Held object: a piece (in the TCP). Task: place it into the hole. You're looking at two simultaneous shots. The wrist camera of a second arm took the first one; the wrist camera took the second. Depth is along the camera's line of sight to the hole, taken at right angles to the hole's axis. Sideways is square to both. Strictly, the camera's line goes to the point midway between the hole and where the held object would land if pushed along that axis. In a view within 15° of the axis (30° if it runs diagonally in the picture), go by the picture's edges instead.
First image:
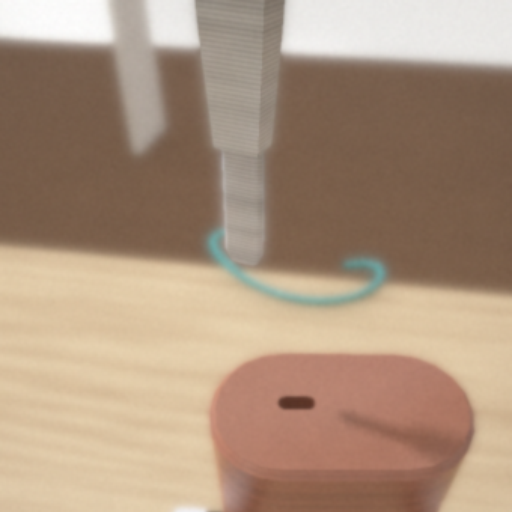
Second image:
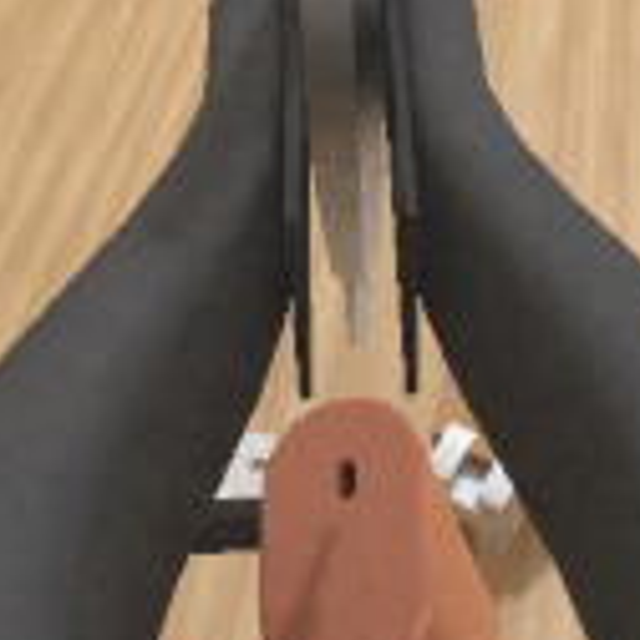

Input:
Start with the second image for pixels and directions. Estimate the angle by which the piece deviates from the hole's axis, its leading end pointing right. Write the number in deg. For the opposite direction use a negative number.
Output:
-11
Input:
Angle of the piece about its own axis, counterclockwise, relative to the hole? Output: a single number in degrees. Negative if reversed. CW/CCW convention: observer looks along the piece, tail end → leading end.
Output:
-23
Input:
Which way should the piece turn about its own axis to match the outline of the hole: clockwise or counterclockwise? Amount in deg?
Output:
23 degrees counterclockwise
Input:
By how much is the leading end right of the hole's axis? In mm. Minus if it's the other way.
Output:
6.5
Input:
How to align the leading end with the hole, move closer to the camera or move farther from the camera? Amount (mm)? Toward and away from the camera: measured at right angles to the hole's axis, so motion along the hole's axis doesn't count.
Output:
2.6 mm closer
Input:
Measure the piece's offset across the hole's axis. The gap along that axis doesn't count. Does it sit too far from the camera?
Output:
Yes.
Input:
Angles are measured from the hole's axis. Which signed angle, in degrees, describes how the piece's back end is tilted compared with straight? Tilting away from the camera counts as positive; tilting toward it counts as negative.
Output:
-5°
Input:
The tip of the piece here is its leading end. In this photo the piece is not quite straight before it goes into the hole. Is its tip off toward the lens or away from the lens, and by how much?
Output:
Away from the lens, 5°
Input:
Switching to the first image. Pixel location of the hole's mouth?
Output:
(296, 402)
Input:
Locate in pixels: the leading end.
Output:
(244, 261)
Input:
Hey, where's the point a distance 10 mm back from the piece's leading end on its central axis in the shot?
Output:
(242, 144)
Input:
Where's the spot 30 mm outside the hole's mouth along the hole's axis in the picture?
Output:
(309, 115)
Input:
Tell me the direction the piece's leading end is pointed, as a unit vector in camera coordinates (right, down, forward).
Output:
[-0.06, 0.78, 0.63]
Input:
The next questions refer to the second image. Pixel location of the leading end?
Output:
(360, 333)
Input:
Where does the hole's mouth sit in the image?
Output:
(346, 479)
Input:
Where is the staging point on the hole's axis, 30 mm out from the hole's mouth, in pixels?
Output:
(244, 277)
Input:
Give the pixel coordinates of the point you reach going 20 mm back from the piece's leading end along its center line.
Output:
(350, 181)
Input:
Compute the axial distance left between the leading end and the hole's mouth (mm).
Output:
13.7
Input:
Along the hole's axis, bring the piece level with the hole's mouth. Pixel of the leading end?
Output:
(399, 420)
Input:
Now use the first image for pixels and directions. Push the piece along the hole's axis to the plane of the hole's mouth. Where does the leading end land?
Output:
(250, 361)
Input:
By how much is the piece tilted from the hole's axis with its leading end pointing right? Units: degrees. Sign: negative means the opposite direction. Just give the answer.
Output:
-1
